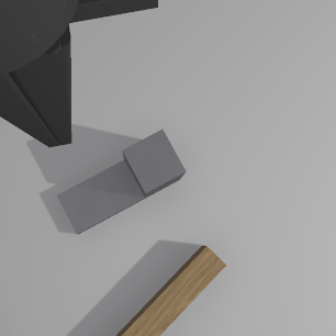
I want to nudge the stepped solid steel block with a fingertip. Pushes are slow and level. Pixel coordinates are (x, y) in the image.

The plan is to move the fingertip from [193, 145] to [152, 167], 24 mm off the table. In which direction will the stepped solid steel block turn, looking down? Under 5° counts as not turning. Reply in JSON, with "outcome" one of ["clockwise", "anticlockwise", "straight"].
{"outcome": "straight"}
